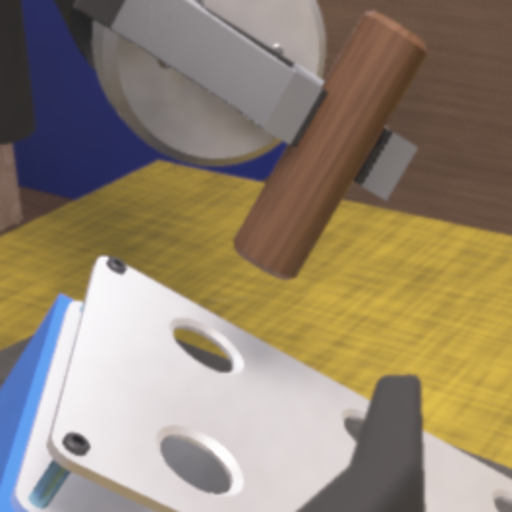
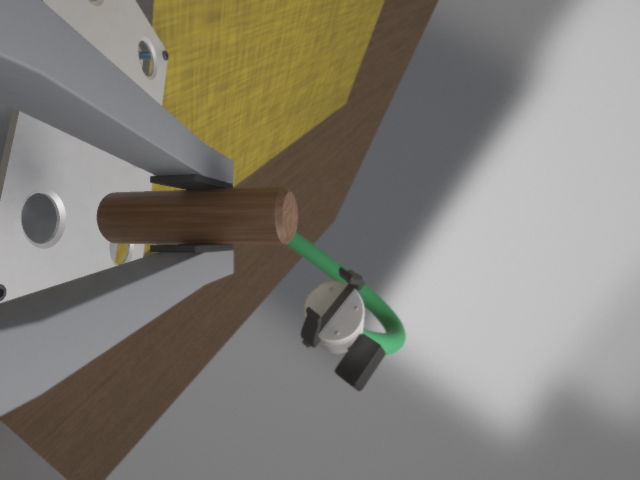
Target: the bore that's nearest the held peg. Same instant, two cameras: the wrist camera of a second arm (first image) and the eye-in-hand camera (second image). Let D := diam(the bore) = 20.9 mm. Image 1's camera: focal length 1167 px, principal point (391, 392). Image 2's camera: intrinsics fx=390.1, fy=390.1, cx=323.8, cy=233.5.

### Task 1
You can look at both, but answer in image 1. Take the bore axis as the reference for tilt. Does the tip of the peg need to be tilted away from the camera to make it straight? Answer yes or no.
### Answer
yes
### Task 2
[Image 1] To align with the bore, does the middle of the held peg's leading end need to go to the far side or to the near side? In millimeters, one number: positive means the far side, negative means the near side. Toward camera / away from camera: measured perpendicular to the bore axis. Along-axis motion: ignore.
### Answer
-1.9
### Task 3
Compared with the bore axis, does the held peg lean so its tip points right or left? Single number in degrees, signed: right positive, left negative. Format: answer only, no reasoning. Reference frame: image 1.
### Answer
+5
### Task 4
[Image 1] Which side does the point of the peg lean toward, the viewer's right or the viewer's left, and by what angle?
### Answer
The viewer's right, 5°
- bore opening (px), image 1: (206, 345)
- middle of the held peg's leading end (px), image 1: (261, 264)
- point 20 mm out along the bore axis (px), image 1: (243, 293)
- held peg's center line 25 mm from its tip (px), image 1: (305, 188)
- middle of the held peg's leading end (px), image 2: (113, 218)
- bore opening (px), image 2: (45, 218)
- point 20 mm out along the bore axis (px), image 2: (92, 219)
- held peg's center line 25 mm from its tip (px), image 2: (167, 217)
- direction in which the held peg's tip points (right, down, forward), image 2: [-0.97, 0.00, 0.24]
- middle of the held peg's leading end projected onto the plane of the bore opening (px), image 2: (41, 217)
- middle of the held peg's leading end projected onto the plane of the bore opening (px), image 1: (207, 342)
